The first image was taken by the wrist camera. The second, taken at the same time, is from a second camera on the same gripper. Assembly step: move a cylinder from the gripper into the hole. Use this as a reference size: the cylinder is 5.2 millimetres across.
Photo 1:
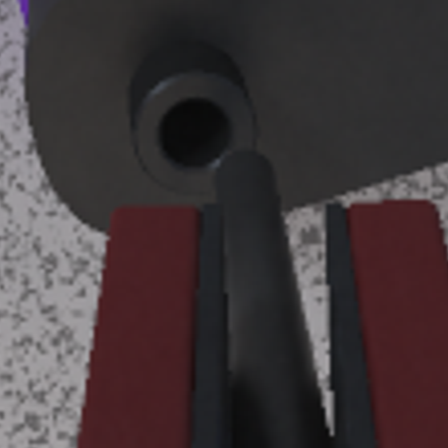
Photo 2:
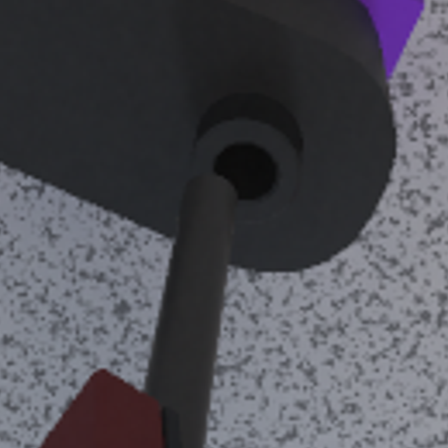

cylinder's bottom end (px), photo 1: (245, 180)
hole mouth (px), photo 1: (195, 135)
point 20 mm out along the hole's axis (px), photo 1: (221, 245)
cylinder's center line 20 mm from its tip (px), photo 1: (257, 269)
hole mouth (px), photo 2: (244, 173)
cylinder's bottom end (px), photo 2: (210, 196)
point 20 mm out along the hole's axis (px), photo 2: (232, 265)
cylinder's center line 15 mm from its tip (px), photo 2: (193, 299)
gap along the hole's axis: 10.0 mm
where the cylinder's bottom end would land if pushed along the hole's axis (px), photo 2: (218, 156)
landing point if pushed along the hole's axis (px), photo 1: (230, 130)
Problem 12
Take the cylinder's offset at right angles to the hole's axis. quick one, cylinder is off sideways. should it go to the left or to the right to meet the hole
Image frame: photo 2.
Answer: to the right
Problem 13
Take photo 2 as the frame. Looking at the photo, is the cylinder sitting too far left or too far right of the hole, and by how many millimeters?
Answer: Too far left, 2.9 mm
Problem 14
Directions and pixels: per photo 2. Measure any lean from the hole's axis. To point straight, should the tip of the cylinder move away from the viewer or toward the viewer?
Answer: away
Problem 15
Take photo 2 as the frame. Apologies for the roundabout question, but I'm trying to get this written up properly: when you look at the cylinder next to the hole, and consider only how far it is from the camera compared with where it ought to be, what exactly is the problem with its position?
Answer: It's too close to the camera
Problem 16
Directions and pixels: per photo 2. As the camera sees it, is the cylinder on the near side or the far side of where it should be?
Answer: the near side
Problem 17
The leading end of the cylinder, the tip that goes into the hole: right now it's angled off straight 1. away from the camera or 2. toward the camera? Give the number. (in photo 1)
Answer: 1
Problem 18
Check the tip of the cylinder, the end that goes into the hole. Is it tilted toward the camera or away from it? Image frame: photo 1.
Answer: Away from it
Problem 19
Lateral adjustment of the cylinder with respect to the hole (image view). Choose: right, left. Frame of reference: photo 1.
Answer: Left
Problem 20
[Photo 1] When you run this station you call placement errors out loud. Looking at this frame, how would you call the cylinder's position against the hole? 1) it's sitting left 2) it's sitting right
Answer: 2
